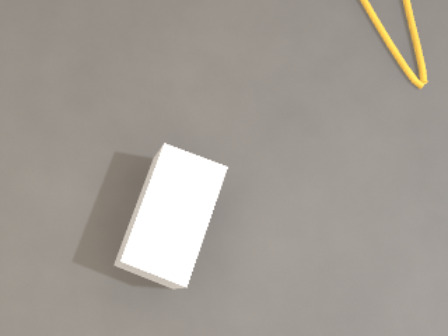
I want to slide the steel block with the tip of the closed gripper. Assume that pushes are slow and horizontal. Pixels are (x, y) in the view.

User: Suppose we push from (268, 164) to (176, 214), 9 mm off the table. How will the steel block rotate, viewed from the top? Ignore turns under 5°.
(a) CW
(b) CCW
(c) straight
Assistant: b
